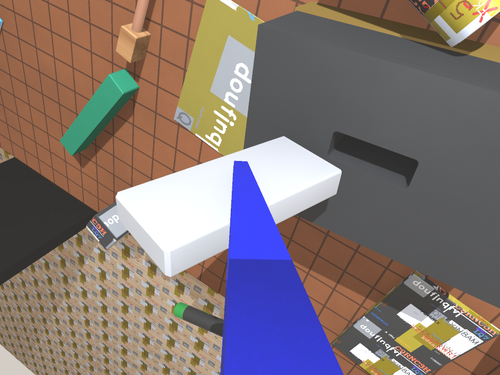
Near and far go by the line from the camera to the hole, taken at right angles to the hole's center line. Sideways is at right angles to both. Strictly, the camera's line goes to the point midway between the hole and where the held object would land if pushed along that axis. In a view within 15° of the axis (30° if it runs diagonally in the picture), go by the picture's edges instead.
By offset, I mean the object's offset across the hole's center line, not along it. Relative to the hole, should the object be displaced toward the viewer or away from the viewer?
Toward the viewer

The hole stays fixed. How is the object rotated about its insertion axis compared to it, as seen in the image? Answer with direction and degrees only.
counterclockwise 3 degrees

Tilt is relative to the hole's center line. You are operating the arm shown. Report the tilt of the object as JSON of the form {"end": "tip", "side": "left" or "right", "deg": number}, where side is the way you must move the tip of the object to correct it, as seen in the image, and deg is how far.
{"end": "tip", "side": "left", "deg": 18}

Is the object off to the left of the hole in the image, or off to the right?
It's off to the left.

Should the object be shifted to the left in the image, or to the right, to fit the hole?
It should be shifted to the right.
